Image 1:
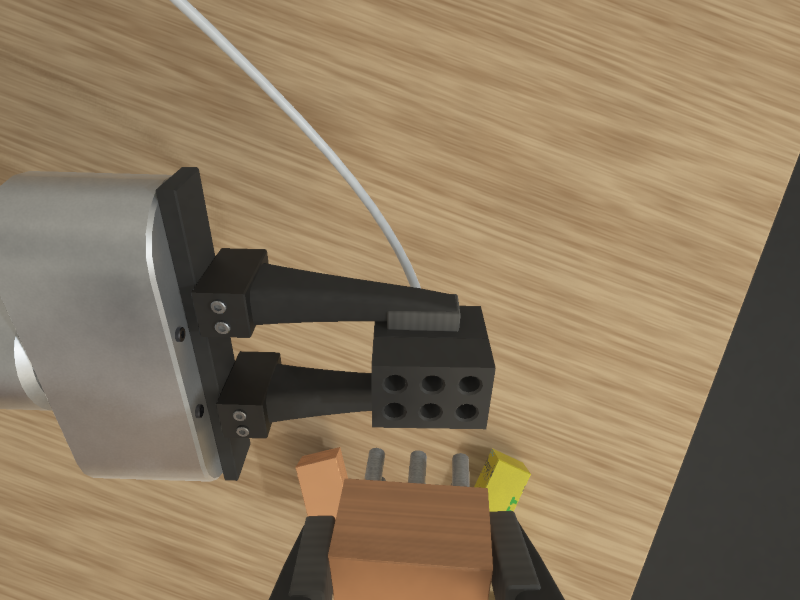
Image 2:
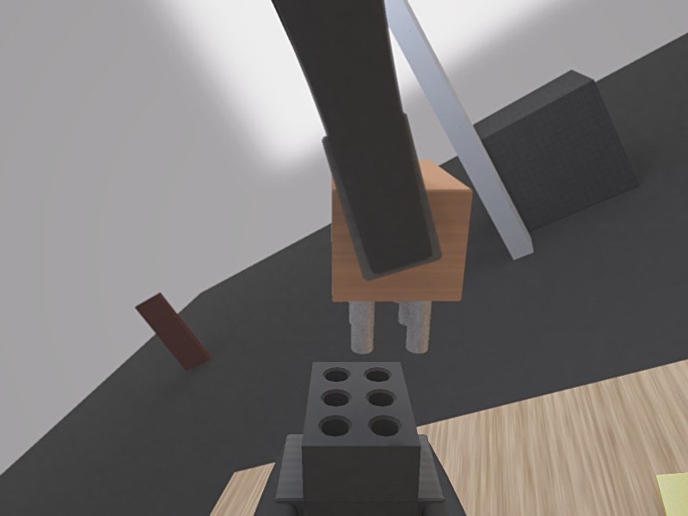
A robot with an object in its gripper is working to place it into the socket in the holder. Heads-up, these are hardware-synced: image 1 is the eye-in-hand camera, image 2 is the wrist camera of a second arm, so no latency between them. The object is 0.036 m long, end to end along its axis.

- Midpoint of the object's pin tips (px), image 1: (418, 469)
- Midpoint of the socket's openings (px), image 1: (431, 399)
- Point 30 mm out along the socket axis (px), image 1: (436, 473)
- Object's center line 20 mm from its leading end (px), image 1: (413, 531)
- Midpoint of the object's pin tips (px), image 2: (383, 321)
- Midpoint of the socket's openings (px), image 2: (358, 397)
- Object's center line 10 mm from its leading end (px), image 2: (385, 283)
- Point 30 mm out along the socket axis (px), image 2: (359, 291)
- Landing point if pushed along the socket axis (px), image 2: (381, 407)
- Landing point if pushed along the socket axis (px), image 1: (416, 411)
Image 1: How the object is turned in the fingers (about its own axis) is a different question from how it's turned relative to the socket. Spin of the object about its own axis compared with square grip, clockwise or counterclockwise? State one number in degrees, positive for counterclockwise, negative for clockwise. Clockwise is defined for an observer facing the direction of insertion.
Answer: 0
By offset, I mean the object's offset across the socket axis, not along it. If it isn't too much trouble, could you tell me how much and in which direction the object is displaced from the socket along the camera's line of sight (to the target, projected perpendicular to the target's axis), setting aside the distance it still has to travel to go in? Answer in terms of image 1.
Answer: 5.3 mm away from the camera
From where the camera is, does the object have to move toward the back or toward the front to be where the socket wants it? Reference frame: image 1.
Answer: front
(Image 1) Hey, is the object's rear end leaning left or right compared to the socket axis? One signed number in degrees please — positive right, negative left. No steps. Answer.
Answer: -5
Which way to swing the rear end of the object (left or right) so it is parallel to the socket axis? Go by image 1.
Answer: Right
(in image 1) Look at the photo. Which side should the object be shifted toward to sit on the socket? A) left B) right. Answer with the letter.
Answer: B
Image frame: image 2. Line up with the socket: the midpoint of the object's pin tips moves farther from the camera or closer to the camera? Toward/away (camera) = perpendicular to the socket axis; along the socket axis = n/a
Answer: Farther
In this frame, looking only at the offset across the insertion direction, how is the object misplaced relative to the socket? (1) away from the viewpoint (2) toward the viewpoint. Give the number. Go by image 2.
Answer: 2
